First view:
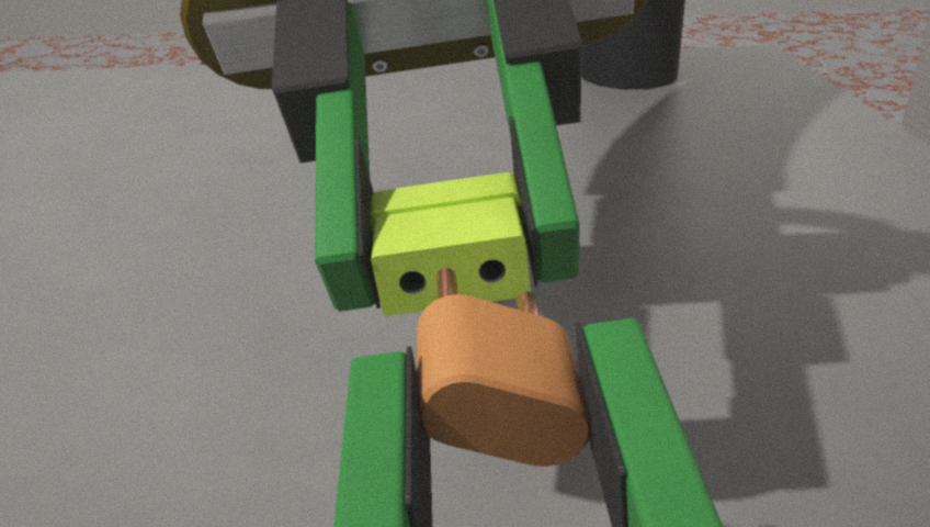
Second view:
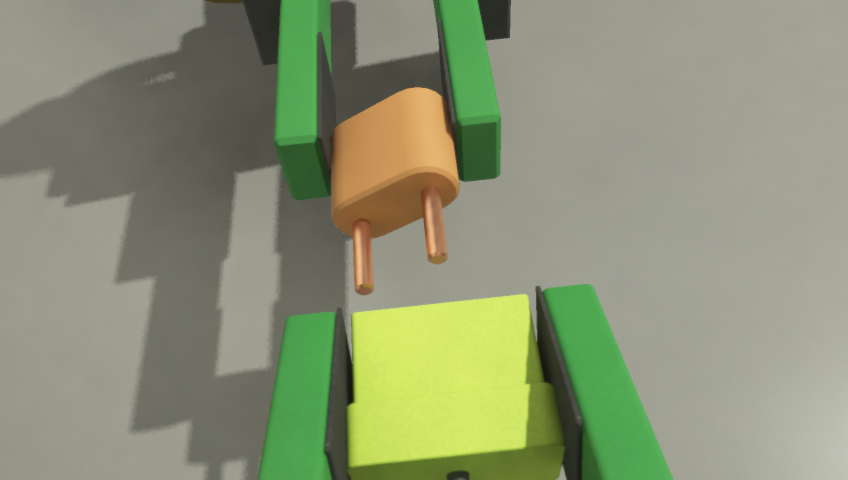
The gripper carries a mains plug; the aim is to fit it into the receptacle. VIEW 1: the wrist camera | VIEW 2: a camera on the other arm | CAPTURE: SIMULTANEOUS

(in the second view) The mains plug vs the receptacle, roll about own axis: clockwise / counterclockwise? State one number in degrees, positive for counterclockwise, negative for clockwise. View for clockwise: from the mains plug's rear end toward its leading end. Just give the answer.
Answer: -28
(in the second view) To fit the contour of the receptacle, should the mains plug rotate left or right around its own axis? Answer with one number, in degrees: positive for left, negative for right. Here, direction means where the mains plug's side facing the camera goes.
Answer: -28
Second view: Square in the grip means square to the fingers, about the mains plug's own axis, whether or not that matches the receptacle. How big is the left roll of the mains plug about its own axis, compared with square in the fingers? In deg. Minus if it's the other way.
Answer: 28
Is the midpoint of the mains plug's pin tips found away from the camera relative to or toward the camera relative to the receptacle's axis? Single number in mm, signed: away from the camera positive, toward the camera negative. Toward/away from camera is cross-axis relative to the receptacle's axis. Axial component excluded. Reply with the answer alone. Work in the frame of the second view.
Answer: -3
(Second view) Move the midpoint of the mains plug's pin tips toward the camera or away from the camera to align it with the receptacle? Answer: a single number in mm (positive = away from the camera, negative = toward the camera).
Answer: 3
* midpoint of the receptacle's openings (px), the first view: [452, 276]
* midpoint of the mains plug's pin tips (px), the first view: [486, 286]
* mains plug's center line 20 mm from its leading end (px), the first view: [494, 339]
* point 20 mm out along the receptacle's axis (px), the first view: [456, 325]
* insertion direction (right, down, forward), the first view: [-0.05, -0.51, 0.86]
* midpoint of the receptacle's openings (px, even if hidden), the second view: [441, 324]
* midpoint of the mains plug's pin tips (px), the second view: [400, 275]
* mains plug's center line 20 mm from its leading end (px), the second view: [394, 203]
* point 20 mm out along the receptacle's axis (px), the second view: [432, 247]
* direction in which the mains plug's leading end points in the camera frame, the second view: [0.08, 0.80, -0.59]
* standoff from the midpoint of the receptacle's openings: 11 mm
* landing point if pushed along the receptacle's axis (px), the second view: [403, 321]
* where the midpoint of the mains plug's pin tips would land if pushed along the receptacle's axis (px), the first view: [482, 261]
